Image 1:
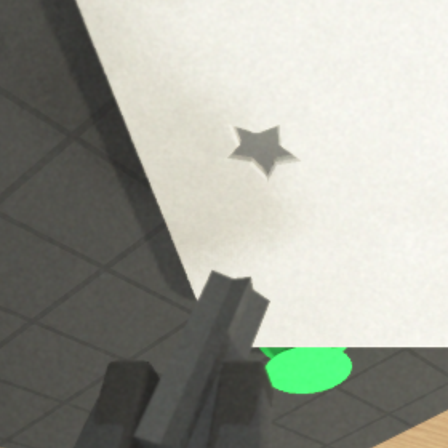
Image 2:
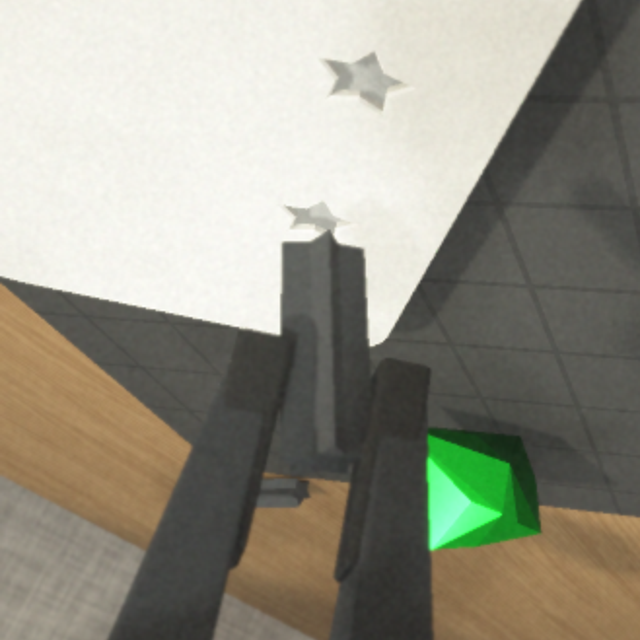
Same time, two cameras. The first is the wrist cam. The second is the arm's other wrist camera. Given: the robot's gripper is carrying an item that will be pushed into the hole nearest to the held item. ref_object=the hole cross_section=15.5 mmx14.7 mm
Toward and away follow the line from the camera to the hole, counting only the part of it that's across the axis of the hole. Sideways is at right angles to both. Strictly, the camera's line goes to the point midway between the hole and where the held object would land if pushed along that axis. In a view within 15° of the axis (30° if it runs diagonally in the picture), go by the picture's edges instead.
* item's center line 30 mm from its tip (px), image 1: (174, 433)
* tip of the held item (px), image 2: (321, 251)
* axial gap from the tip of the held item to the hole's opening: 37 mm
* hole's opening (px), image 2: (364, 83)
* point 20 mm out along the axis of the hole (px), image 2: (343, 172)
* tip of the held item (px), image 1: (237, 289)
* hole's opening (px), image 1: (260, 151)
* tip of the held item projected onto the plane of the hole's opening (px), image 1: (264, 158)
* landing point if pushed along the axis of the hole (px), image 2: (363, 75)
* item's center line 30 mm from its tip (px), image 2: (325, 437)
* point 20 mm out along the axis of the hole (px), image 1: (246, 217)
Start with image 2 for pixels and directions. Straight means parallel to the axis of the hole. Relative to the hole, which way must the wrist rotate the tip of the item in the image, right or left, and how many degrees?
Right, 12 degrees
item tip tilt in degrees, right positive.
-12
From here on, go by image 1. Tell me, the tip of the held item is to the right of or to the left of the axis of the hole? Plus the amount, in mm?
right, 1 mm
